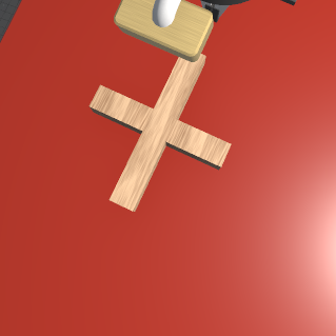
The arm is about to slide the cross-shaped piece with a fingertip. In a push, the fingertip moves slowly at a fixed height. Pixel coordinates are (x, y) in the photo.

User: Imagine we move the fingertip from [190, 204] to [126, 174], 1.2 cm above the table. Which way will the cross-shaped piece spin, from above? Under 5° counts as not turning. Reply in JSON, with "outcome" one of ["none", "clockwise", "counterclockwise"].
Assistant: {"outcome": "clockwise"}
